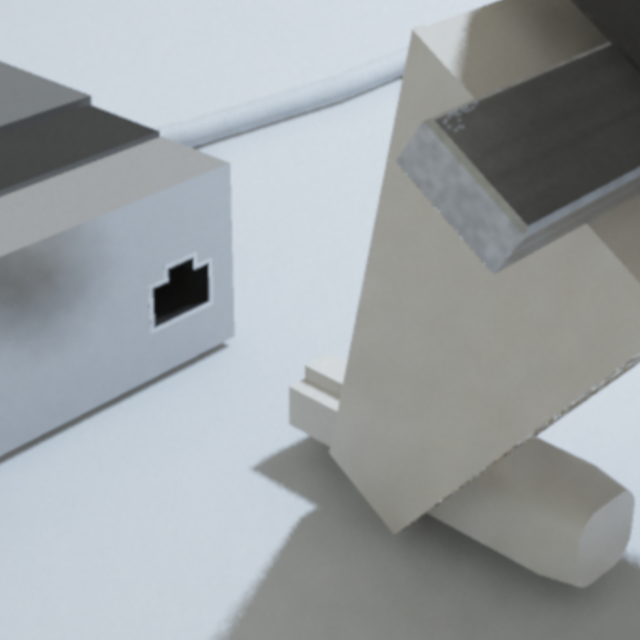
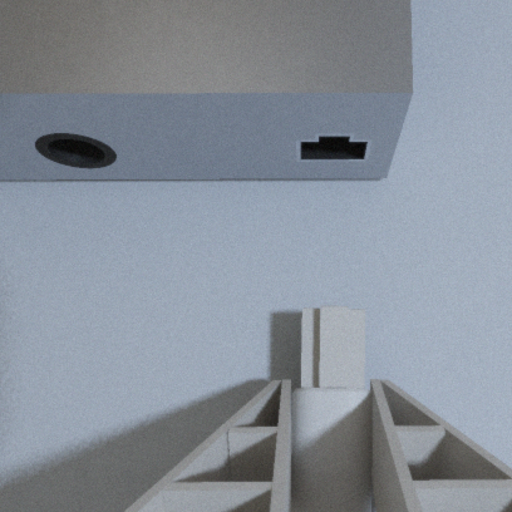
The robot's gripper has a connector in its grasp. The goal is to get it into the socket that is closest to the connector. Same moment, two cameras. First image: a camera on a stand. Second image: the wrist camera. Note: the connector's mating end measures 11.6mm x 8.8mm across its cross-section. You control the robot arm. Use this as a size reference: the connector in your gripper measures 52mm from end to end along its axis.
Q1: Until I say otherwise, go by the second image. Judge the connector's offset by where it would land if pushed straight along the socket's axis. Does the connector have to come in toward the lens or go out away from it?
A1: in
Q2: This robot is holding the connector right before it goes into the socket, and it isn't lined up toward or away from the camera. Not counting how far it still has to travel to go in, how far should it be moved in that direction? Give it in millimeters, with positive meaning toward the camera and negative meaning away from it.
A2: +5.4 mm
